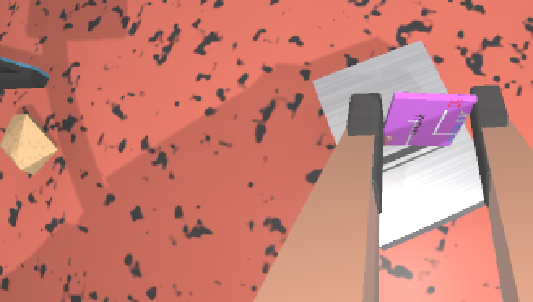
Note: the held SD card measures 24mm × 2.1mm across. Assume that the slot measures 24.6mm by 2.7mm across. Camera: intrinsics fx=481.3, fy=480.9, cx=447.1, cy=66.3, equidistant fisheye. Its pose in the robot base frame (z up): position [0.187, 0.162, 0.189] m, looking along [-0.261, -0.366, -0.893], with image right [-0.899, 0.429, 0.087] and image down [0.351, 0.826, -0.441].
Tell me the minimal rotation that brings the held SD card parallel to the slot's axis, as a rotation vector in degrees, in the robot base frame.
[-3, 12, 0]
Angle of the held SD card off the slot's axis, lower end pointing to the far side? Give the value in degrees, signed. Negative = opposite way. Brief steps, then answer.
Lower end at [414, 143]
30 mm back along its center line: [435, 99]
If it were straight, that would be at [417, 111]
The difference has a component of 14.1 px to the far side
At about 3.29 px/mm, that's 14.1 / 3.29 = 4.3 mm
Its upper end leans asin(4.3 / 30) = 8° that way, so its lower end points to the near side
Final answer: -8
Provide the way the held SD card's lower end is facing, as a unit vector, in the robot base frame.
[0.21, 0.05, -0.98]
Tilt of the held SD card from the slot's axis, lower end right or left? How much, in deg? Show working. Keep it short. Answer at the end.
Lower end at [414, 143]
30 mm back along its center line: [435, 99]
If it were straight, that would be at [417, 111]
The difference has a component of 17.2 px right
At about 3.55 px/mm, that's 17.2 / 3.55 = 4.8 mm
Its upper end leans asin(4.8 / 30) = 9° that way, so its lower end points left
Final answer: 9° left
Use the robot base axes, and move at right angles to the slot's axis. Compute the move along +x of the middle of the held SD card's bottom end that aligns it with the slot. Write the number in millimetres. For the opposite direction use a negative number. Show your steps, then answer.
Move right ≈ -0.1 mm, along [-0.88, 0.47, 0.00]
Move to the far side ≈ 0.0 mm, along [-0.47, -0.88, 0.00]
x: -0.1 × -0.88 + 0.0 × -0.47 = 0.1 mm
Final answer: 0.1
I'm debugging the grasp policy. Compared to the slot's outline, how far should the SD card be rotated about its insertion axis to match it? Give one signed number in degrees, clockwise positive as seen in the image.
-21°
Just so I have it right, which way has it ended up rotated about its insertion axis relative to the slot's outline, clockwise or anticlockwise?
Clockwise
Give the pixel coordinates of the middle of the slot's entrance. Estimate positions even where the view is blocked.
[413, 148]
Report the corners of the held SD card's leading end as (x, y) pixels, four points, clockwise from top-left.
[379, 139], [448, 140], [449, 146], [379, 145]
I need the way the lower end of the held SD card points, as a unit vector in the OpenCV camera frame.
[-0.25, 0.55, 0.80]
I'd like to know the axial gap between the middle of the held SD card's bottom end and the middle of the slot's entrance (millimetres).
6.5
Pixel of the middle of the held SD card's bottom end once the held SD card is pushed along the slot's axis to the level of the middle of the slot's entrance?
[414, 148]
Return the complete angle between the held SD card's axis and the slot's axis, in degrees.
12
